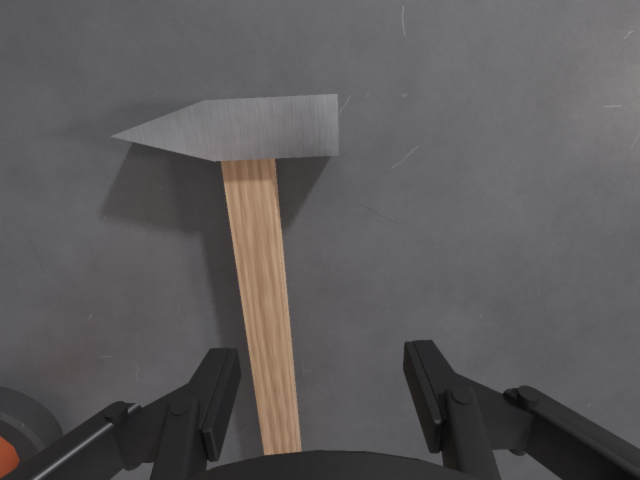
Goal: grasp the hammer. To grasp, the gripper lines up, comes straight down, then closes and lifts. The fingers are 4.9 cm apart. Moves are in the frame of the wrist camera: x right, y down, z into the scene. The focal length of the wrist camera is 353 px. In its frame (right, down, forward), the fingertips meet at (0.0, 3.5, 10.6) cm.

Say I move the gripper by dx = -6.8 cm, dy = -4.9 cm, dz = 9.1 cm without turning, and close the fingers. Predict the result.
A finger hits the hammer on the way in.

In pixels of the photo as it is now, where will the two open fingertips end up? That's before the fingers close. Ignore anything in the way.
(155, 217) and (243, 214)
